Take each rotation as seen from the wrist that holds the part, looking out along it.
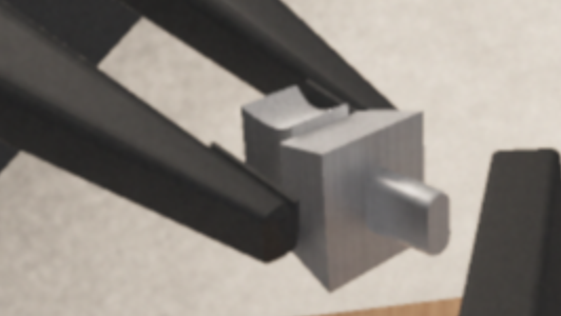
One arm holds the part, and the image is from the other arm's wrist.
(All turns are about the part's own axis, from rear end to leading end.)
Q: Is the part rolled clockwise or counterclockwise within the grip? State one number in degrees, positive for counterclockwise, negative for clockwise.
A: 13
